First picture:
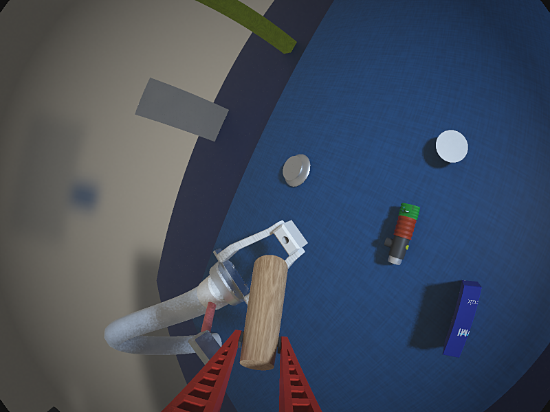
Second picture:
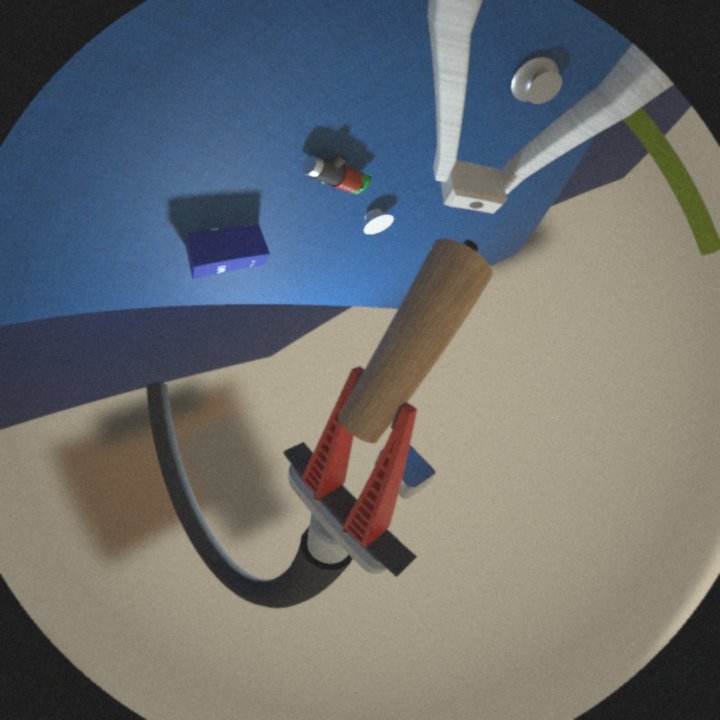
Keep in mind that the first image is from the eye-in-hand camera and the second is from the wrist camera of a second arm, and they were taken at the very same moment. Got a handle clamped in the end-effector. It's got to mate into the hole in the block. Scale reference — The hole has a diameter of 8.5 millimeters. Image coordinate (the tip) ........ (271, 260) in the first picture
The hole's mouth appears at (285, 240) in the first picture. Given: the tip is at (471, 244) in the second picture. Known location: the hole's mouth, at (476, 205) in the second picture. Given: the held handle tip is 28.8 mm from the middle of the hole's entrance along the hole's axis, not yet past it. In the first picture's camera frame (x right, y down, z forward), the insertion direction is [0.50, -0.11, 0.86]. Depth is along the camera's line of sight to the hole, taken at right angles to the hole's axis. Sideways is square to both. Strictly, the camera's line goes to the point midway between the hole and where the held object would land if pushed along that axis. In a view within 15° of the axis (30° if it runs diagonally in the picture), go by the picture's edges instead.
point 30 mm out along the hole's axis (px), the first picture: (270, 248)
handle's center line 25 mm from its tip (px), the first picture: (269, 279)
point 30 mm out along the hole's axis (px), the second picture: (483, 254)
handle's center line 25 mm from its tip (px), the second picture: (448, 285)
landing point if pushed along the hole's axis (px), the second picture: (465, 195)
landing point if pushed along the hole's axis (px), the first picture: (285, 251)
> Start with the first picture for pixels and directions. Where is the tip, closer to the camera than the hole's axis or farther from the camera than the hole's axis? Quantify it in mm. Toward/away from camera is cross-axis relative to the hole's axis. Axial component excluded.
7.4 mm farther
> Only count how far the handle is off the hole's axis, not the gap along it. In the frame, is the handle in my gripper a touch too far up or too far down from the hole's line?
down
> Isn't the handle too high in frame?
No
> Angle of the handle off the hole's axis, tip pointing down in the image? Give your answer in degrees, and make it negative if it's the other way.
-31
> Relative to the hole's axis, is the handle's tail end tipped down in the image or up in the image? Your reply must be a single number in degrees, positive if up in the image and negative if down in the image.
-31
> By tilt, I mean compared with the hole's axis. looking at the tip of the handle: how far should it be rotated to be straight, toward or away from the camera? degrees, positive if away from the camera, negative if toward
-7°
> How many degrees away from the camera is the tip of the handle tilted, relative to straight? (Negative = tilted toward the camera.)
7°
